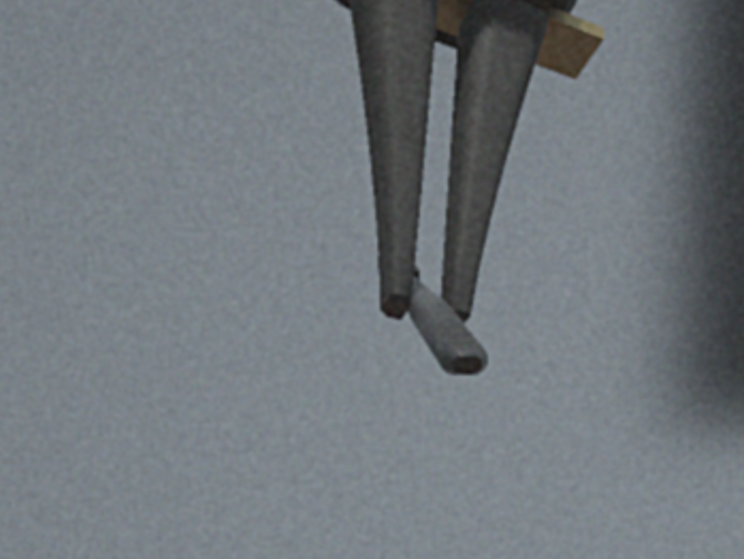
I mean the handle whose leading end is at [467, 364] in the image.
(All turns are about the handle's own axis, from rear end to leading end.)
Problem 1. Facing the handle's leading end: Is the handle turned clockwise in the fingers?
no
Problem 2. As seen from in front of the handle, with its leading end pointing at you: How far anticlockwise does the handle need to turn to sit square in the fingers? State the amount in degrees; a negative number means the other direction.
-14
